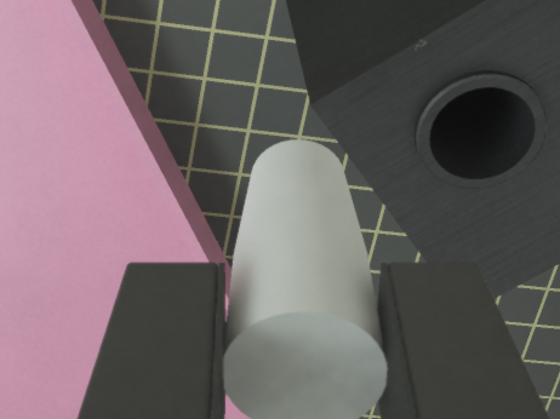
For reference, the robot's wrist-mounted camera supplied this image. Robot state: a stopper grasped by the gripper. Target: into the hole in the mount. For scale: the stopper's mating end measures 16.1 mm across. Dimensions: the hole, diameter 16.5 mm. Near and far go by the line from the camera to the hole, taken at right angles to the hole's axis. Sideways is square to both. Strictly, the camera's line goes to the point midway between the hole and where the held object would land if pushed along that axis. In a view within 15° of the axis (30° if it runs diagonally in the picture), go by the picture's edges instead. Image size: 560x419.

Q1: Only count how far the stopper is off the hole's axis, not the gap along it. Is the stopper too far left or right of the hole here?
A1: left

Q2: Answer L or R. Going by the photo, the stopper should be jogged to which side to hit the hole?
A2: R

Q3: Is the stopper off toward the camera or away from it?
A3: toward

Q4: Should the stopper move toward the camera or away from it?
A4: away

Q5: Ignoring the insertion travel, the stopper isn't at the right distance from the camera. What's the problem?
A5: It's too close to the camera.

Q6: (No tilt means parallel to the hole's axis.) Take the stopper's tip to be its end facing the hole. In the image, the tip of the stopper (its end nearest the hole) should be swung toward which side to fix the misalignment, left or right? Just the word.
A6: left
